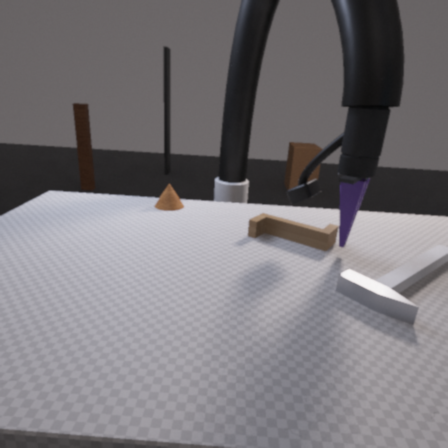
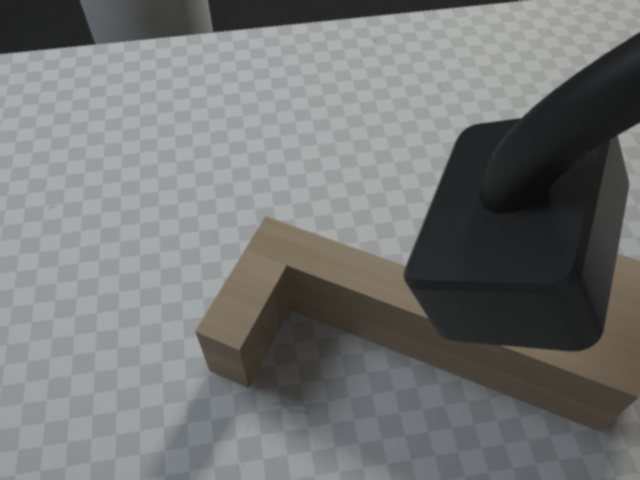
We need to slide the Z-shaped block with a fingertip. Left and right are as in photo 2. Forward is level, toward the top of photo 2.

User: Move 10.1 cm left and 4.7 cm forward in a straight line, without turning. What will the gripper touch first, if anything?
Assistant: The Z-shaped block
